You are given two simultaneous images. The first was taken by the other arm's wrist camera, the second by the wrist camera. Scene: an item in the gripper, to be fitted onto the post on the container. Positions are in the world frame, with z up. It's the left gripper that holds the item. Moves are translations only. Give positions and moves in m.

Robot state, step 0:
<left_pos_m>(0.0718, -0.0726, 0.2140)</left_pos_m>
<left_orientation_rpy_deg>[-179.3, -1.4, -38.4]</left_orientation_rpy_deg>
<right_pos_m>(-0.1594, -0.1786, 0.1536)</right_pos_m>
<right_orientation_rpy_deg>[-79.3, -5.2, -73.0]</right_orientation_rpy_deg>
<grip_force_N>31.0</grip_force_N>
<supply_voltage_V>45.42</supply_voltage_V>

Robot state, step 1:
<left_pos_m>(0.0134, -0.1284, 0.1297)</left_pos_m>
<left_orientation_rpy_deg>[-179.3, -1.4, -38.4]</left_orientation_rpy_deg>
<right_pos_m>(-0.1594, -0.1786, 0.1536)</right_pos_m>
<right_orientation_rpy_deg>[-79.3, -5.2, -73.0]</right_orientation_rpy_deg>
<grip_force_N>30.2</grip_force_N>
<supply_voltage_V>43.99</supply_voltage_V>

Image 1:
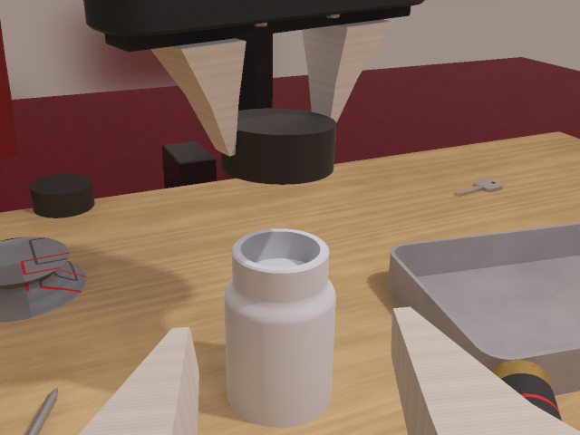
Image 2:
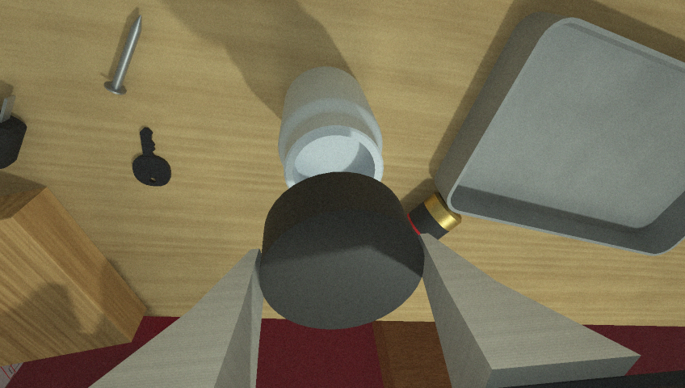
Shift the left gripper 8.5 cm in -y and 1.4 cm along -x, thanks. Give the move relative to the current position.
(-0.0140, -0.0850, 0.0000)
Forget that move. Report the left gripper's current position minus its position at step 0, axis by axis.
(-0.0584, -0.0558, -0.0843)
